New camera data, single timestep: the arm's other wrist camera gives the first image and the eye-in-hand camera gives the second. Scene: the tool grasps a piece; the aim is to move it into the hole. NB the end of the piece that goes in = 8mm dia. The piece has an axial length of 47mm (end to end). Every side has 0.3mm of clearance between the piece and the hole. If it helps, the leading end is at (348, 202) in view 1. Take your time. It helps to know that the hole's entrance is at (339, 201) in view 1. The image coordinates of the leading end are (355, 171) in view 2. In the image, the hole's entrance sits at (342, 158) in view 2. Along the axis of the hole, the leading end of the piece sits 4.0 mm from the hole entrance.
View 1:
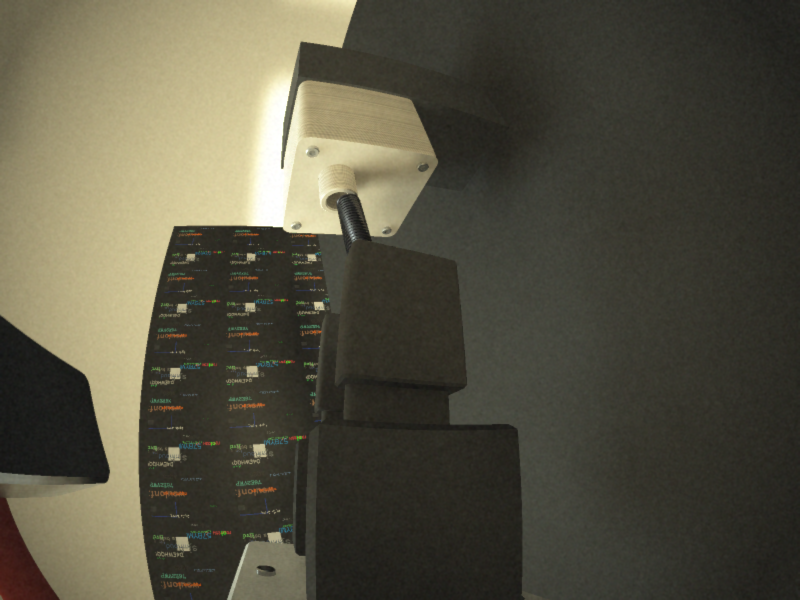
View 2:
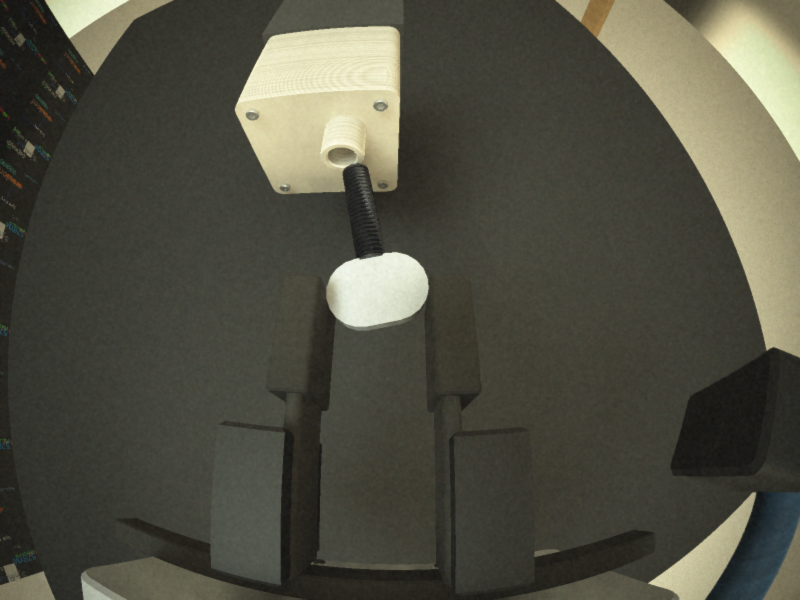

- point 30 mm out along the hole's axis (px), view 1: (349, 277)
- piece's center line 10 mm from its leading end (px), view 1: (353, 221)
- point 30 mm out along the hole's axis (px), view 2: (332, 247)
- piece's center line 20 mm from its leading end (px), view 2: (365, 227)
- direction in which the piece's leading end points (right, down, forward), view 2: [-0.20, -0.94, 0.29]
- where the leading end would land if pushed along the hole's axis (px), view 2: (356, 161)
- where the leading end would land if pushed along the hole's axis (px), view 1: (346, 193)

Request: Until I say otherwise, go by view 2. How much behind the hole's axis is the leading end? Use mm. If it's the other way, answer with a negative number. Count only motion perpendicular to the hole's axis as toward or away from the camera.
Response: 1

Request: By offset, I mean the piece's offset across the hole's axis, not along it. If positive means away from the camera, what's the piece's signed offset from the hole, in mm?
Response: +1 mm

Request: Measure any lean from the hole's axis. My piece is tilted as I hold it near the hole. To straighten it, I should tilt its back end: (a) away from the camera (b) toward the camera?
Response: a

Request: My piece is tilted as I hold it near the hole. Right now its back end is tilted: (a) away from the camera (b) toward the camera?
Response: b

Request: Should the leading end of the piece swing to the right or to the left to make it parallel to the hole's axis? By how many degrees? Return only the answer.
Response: right, 11°

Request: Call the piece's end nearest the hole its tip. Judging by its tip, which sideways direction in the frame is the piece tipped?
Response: Left
